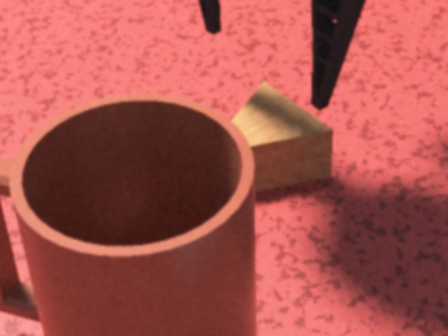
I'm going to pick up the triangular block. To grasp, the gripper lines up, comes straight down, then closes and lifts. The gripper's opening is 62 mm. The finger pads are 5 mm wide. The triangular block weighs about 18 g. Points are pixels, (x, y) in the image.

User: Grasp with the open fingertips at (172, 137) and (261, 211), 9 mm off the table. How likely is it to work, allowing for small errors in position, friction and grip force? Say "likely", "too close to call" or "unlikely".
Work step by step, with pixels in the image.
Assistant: Way in: clear.
The fingers overlap it by 18 mm from their tips.
Width at the pads: 8 mm
Once gripped, the pads press on it about 25° from head-on.
Weight: about 18 g
Center of mass: (267, 144), 26 mm horizontally from the middle of where it's gripped
The pads can hold that.
Answer: likely
